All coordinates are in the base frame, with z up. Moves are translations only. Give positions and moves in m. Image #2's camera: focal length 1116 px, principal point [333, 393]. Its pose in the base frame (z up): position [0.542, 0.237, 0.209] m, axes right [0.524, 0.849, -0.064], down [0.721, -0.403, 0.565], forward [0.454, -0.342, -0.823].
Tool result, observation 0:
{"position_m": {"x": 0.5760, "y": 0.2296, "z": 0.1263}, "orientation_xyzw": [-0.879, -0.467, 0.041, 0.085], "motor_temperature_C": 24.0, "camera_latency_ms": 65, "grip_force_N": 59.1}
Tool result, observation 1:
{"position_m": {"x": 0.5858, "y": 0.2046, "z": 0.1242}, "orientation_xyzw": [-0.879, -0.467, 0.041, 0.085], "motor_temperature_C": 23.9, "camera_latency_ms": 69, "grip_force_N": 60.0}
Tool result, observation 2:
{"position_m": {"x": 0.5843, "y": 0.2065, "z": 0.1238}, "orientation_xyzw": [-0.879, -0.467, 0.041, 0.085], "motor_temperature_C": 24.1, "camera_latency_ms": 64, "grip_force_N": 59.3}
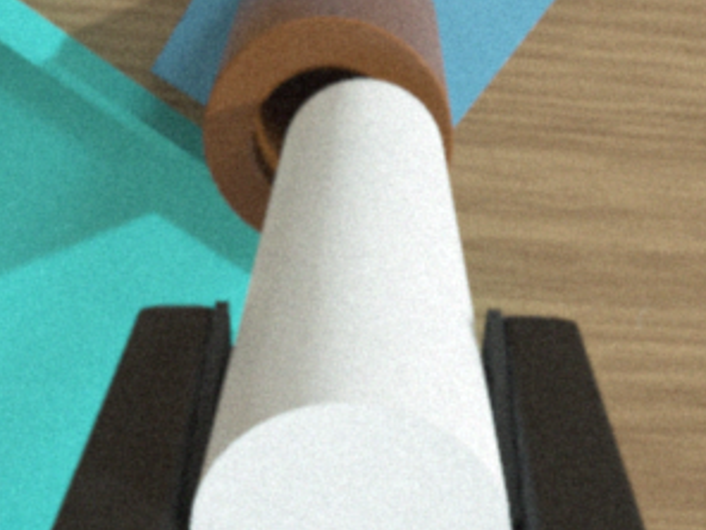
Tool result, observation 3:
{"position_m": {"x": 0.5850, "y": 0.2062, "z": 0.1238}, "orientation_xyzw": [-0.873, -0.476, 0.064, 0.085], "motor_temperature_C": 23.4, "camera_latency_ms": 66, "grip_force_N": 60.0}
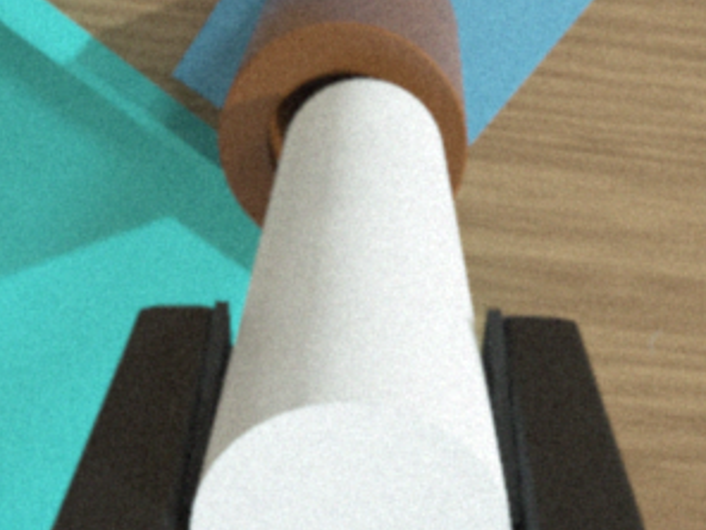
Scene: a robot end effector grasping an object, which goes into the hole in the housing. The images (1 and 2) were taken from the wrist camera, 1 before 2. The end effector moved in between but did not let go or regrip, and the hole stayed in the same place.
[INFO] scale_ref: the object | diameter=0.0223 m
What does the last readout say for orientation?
[-0.873, -0.476, 0.064, 0.085]
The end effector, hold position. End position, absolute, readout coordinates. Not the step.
{"x": 0.5850, "y": 0.2062, "z": 0.1238}
